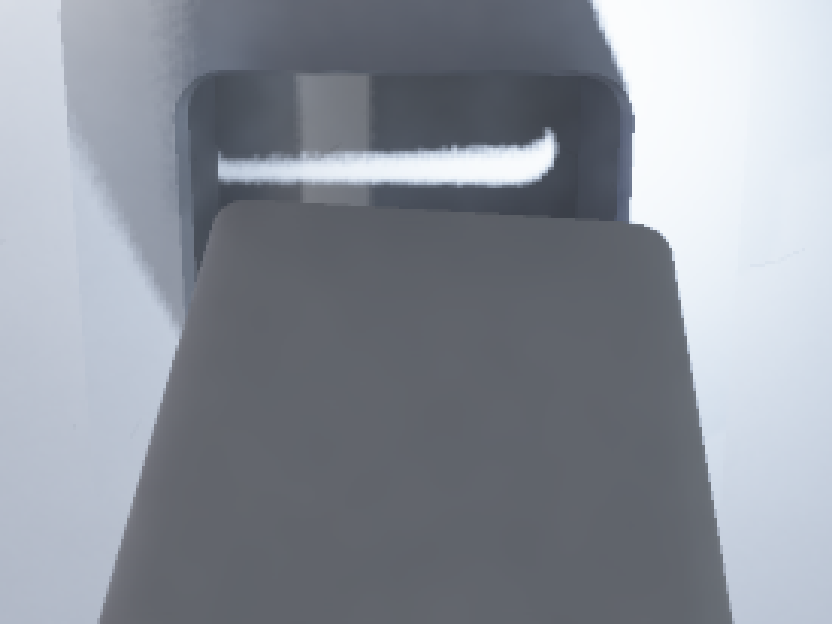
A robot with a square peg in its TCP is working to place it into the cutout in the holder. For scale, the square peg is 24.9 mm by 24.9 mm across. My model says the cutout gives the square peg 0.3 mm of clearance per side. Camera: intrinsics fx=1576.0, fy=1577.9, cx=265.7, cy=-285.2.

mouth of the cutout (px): [403, 268]
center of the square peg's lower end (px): [437, 401]
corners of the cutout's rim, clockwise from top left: [184, 79], [624, 81], [608, 445], [201, 437]
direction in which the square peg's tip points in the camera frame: [0.14, -0.30, 0.94]
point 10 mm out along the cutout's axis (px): [408, 383]
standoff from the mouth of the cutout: 7.9 mm
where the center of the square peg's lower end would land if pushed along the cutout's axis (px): [430, 310]
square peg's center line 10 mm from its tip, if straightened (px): [446, 543]

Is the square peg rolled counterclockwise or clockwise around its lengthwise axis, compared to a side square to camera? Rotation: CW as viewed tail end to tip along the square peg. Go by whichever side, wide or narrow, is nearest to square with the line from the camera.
counterclockwise

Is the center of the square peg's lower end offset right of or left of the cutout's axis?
right

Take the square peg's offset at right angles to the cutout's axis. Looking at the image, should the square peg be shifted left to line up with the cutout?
Yes

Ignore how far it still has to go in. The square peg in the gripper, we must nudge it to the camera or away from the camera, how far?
To the camera, 3.1 mm.

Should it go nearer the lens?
Yes
